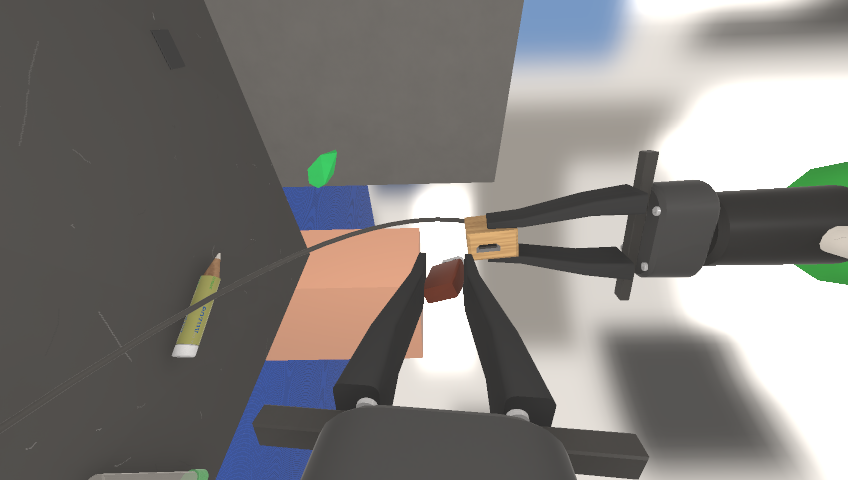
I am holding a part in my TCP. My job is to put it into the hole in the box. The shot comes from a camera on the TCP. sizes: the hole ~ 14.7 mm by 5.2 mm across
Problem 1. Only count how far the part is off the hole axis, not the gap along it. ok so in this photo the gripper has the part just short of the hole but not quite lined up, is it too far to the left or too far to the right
too far to the left
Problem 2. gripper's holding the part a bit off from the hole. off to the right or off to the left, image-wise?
to the left
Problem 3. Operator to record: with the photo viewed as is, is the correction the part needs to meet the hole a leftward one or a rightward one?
Rightward
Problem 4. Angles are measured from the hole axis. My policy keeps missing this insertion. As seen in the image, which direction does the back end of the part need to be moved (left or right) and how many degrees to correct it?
Right, 11 degrees
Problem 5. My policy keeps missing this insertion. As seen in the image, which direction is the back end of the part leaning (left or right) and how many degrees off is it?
Left, 11 degrees
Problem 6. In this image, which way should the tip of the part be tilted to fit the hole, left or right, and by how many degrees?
Left, 11 degrees
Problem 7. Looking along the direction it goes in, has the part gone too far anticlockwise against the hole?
Yes
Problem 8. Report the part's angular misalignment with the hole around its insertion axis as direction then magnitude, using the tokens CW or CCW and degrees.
CCW 17
